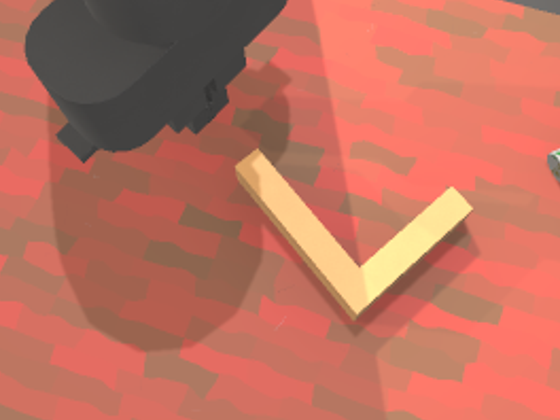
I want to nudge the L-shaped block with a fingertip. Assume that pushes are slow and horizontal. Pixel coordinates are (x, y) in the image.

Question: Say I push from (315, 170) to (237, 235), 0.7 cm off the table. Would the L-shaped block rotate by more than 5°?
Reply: Yes
